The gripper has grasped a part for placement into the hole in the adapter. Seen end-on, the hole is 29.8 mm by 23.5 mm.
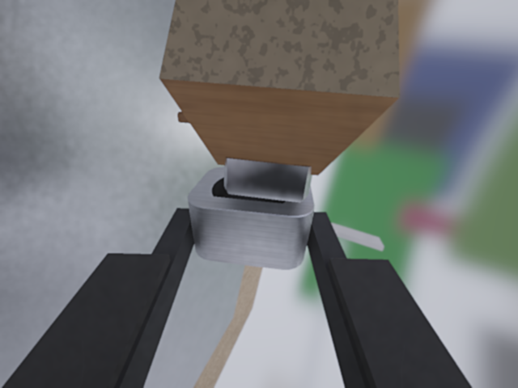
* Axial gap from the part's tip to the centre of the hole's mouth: 3.2 mm
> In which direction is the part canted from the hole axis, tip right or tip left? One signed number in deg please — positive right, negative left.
-2
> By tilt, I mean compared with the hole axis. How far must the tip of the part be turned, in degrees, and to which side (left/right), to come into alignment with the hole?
2 degrees, right
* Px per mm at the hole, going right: 2.6
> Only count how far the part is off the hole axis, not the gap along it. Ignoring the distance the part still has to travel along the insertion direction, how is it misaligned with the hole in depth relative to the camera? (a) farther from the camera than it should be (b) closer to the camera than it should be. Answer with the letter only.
b
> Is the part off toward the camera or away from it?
toward
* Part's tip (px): (266, 188)
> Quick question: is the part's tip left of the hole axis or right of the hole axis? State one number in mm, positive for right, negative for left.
5.4
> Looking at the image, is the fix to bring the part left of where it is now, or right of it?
The fix is to bring it left.
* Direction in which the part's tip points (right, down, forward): [-0.08, 0.91, 0.41]
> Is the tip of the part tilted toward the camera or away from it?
toward
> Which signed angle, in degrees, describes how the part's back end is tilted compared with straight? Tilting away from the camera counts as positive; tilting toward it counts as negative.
+6°
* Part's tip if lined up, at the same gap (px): (251, 181)
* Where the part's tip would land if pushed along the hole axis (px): (265, 196)
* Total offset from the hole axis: 7.7 mm
